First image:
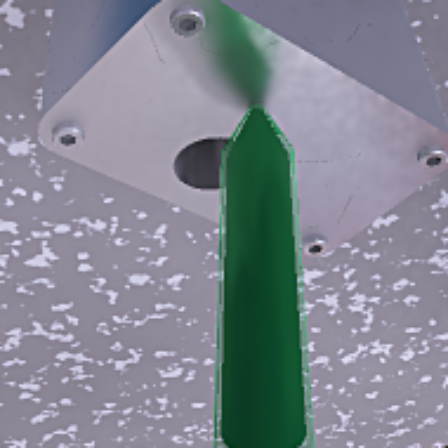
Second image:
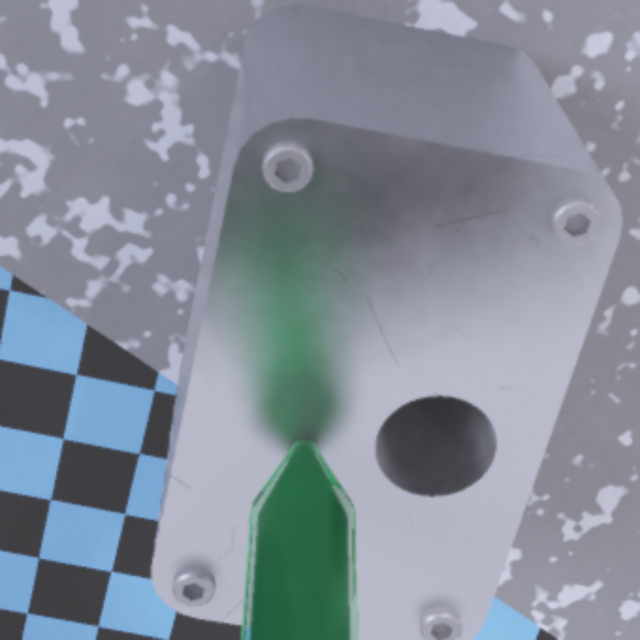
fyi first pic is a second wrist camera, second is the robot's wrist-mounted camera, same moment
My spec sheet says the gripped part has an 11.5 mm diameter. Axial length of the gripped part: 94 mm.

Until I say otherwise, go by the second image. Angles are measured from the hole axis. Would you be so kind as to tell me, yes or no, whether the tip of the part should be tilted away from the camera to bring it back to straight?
Yes
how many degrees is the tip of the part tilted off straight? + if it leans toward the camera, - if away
+7°
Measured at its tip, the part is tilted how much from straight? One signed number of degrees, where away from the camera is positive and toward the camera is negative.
-7°
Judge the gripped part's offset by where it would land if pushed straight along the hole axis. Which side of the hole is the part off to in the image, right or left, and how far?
Left, 15 mm
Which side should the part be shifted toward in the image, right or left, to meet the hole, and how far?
Right, 15 mm
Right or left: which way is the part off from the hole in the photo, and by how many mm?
Left, 15 mm
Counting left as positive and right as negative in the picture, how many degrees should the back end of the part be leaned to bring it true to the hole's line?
-3°
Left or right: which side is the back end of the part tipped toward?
Left
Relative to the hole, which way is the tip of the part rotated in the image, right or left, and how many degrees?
Right, 3 degrees
